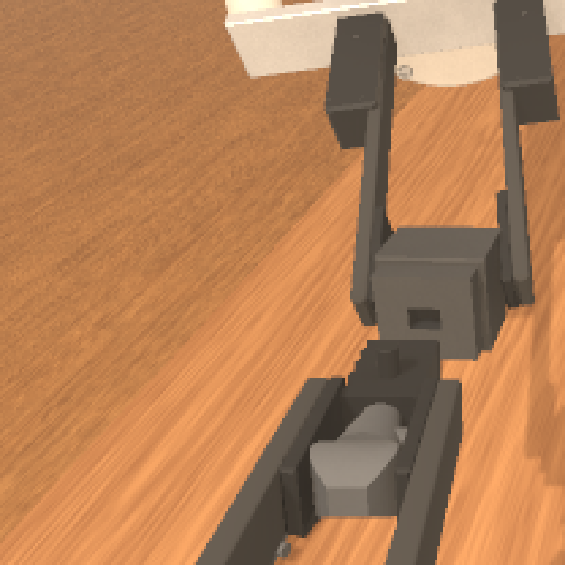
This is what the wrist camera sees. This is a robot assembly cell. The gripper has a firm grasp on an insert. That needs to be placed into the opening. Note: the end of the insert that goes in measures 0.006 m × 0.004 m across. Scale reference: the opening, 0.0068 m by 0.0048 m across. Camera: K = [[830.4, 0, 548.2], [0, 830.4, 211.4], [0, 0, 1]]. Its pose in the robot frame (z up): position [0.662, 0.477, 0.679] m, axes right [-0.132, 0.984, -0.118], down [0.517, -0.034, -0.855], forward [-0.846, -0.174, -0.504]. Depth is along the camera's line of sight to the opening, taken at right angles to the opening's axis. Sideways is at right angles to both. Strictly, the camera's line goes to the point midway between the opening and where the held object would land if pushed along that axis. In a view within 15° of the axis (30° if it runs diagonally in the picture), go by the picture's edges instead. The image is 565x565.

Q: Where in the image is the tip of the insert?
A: (408, 347)
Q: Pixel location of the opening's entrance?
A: (424, 319)
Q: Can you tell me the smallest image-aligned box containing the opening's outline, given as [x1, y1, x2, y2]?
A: [407, 308, 441, 329]
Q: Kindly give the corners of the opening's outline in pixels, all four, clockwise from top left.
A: (407, 308), (439, 309), (441, 329), (409, 328)
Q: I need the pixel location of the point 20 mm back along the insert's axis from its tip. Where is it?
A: (387, 400)
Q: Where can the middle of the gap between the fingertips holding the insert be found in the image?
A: (386, 404)
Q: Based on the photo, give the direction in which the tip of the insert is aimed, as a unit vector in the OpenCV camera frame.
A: [0.02, -0.29, 0.96]
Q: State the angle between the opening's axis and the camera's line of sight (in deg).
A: 33
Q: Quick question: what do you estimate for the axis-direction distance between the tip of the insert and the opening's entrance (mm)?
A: 11
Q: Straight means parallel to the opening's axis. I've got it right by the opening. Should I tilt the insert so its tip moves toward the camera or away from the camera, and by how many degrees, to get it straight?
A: Tip toward the camera, 8°
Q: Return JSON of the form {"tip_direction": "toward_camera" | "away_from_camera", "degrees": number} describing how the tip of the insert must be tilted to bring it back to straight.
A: {"tip_direction": "toward_camera", "degrees": 8}
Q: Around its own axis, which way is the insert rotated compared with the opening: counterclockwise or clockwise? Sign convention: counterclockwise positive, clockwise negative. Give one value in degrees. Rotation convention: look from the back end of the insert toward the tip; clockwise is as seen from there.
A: -2
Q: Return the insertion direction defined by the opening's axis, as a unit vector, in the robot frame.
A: [-0.98, 0.00, -0.17]
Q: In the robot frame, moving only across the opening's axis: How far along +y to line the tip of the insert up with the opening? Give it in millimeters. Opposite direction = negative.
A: 0
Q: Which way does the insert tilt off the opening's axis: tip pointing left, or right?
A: left
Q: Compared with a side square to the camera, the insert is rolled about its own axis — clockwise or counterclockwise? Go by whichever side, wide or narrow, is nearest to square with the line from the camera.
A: counterclockwise
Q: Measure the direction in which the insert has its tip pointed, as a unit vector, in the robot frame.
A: [-0.96, -0.14, -0.23]
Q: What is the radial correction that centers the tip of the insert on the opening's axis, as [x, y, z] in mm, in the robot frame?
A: [-0.1, 0.0, 0.4]
